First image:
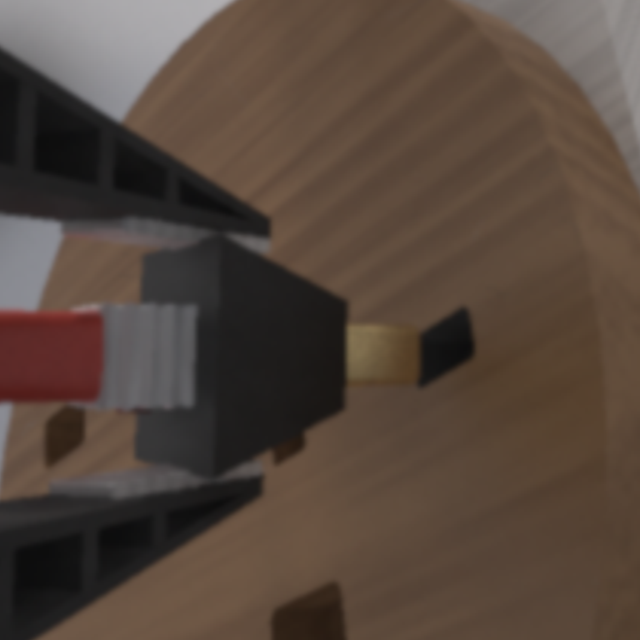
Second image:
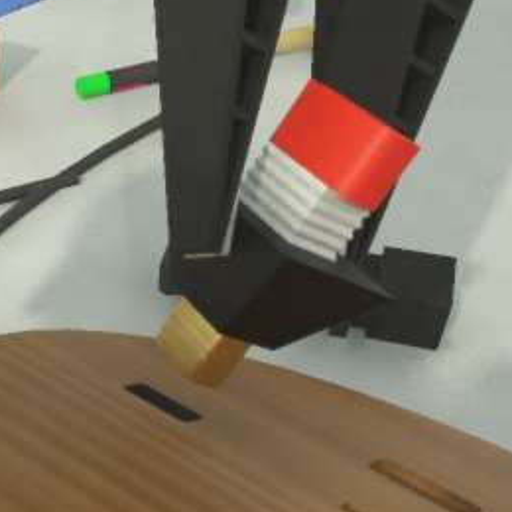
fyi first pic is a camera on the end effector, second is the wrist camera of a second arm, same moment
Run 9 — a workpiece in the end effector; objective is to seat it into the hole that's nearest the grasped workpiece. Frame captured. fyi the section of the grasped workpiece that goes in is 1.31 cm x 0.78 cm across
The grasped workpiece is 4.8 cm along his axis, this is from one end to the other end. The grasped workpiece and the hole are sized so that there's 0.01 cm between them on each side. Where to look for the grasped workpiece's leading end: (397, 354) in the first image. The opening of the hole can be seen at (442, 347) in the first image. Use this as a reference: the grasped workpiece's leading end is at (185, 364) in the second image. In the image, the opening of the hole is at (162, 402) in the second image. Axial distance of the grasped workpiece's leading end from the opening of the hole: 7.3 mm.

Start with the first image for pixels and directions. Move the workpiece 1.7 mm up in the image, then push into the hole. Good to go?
Not yet. Tilt the workpiece's back end 7 deg up in the image and 10 deg towards the camera, pivoting on its leading end. Turn it 23 deg counterclockwise, as seen from its back end. Then make that move, and guide it straight in.
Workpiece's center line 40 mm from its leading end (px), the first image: (48, 356)
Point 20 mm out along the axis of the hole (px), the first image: (312, 331)
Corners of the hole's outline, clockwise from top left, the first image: (408, 339), (468, 302), (477, 356), (416, 392)
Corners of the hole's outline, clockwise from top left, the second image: (119, 386), (142, 382), (206, 418), (184, 423)
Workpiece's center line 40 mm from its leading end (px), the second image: (331, 157)
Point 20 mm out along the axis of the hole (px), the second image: (208, 294)
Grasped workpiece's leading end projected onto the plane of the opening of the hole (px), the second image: (169, 402)
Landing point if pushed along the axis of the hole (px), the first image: (442, 360)
